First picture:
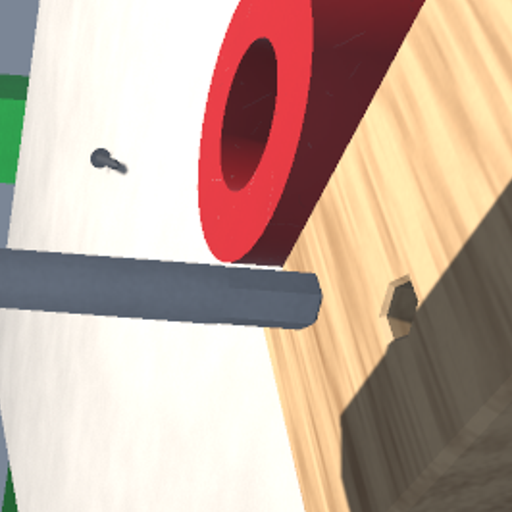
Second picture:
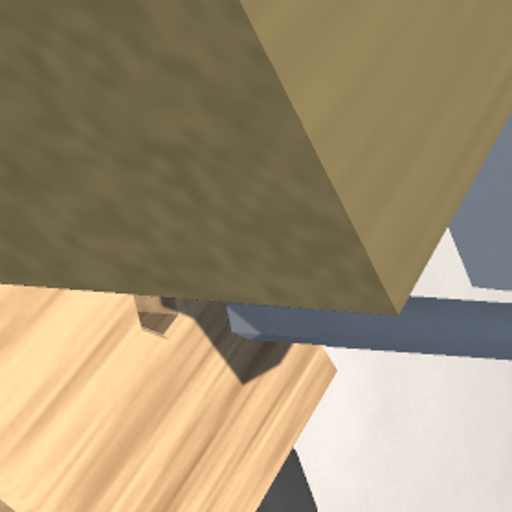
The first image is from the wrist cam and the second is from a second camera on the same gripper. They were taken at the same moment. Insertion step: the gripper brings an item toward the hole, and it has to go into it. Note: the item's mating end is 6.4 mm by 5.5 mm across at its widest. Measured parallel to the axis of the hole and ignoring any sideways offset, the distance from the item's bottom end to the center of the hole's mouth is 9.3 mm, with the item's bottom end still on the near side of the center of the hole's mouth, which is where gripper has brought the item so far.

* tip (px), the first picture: (311, 302)
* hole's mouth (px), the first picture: (397, 309)
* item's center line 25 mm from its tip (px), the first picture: (78, 284)
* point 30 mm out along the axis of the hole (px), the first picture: (118, 287)
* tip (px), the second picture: (242, 312)
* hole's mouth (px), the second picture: (161, 305)
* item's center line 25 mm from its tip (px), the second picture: (461, 328)
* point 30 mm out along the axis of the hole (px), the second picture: (424, 326)
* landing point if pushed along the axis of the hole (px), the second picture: (160, 305)
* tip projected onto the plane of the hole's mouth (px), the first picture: (398, 309)
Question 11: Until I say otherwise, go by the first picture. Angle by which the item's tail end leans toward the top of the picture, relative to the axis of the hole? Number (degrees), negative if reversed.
0
